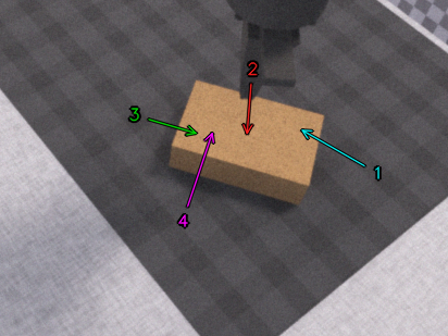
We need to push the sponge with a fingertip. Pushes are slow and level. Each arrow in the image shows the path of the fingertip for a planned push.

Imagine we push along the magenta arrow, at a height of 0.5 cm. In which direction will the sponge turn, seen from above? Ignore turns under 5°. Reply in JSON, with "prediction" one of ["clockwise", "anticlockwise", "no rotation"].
{"prediction": "clockwise"}
